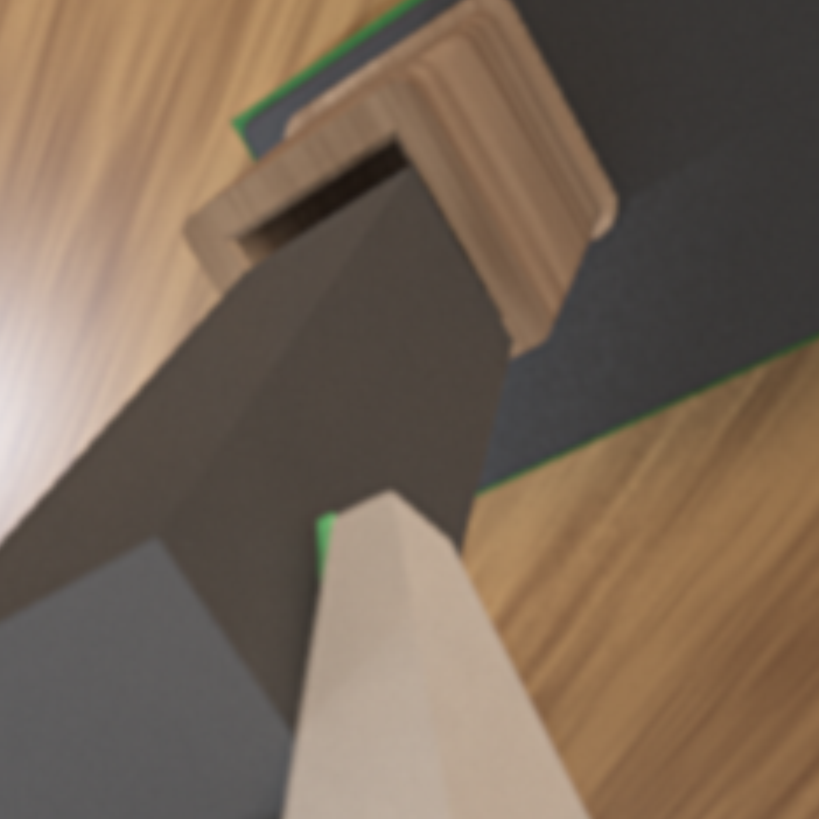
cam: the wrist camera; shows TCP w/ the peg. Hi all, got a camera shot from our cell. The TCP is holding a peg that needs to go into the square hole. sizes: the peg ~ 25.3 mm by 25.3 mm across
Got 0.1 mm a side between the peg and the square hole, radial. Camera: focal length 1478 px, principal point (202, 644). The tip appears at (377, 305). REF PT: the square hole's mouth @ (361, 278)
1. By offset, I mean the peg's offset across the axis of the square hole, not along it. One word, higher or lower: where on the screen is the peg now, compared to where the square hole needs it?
lower
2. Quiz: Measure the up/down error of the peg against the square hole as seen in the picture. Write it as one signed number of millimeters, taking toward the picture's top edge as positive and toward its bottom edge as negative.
-1.6 mm
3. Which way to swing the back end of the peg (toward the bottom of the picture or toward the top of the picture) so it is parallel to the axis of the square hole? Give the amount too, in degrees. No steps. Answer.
Down, 4°
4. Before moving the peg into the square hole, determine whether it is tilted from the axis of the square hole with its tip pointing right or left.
Left
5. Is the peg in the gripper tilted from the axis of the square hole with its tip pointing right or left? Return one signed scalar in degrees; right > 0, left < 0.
-5
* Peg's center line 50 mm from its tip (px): (302, 440)
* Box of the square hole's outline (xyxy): [233, 140, 494, 401]
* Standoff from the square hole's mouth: 5.4 mm
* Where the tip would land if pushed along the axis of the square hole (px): (387, 292)
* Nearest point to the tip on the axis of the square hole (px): (351, 290)
